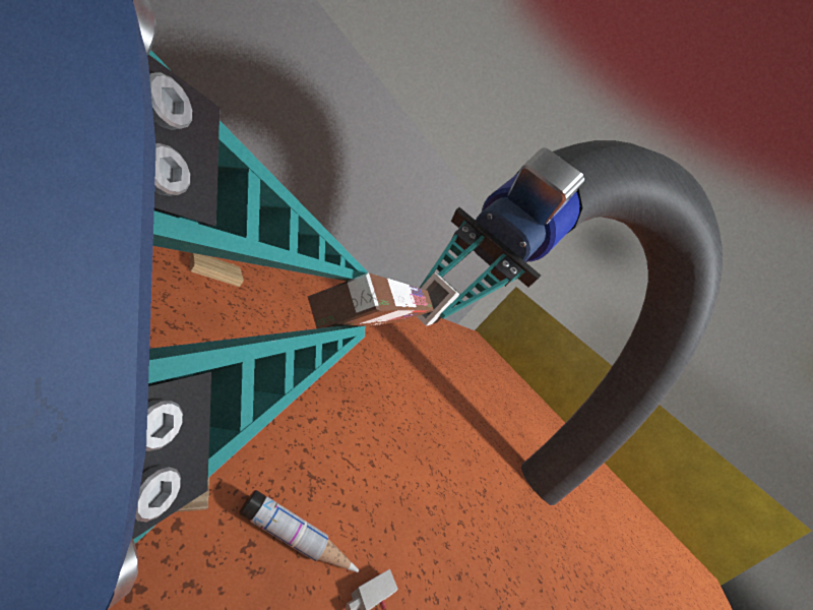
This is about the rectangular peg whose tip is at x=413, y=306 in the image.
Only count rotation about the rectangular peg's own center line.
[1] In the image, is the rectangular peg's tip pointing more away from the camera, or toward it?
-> away
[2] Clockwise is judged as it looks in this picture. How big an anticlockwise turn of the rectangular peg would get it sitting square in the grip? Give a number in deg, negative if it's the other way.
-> -20
